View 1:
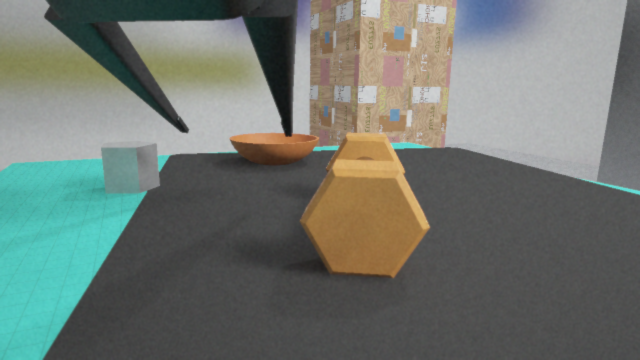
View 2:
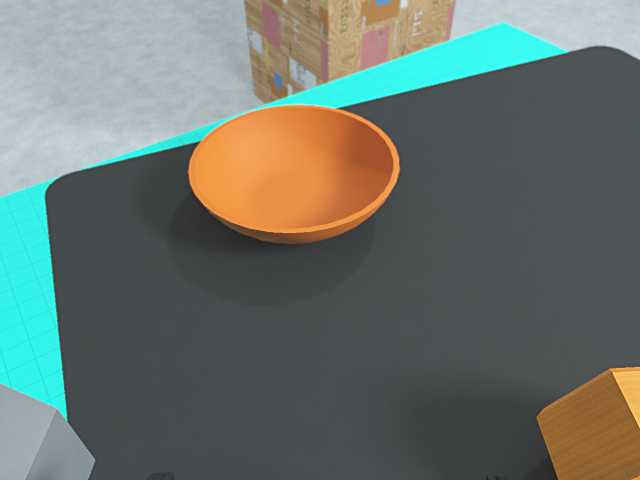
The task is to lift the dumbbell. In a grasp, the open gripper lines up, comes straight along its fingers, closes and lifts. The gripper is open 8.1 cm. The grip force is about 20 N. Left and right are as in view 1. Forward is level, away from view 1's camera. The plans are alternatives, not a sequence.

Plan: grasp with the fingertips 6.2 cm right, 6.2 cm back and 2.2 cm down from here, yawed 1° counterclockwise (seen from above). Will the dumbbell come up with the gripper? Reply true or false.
false

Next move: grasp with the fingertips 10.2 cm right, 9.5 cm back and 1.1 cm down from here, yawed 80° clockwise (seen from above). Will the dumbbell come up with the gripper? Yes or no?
No

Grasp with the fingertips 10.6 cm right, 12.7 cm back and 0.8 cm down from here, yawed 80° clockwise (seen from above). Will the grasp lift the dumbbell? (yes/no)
no
